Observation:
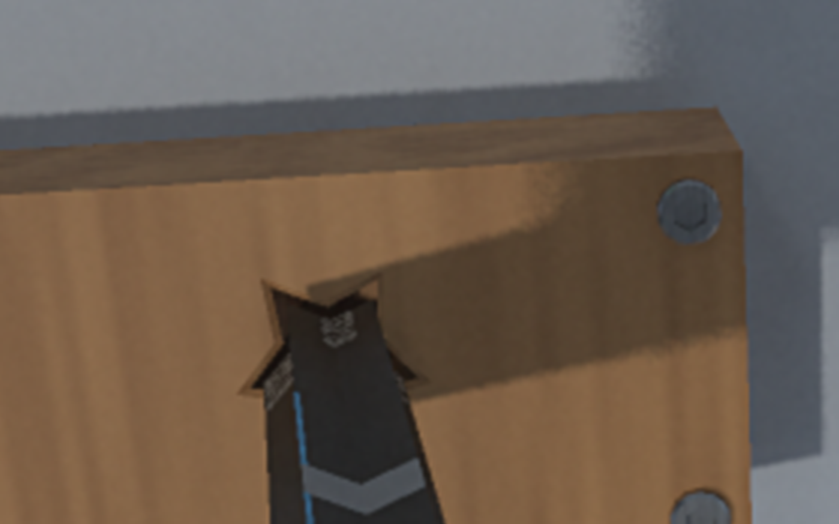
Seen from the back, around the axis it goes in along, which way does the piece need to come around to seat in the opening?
Counterclockwise
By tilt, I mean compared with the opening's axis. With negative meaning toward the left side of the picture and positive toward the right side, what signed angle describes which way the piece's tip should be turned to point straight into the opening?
+7.7°
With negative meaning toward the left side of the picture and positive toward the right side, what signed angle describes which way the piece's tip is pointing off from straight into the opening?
-7.7°
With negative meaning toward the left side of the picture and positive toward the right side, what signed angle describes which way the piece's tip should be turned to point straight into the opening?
+7.7°
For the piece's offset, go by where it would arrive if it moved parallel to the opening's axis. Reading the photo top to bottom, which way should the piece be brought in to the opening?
Toward the bottom
